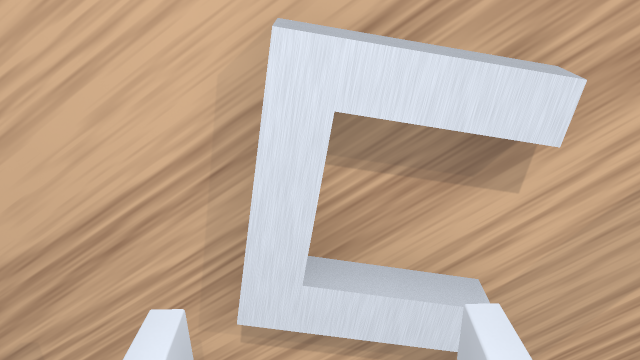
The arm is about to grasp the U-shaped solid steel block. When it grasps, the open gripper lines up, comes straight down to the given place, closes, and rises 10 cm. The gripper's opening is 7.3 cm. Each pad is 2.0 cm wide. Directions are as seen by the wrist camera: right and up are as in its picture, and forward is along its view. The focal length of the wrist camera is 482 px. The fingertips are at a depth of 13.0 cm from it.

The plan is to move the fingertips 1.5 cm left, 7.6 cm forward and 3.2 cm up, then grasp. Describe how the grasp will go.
It slips out of the fingers as they lift.

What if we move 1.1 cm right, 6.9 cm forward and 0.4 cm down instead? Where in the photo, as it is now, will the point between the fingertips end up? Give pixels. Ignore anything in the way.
(350, 291)

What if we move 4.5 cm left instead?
(156, 335)
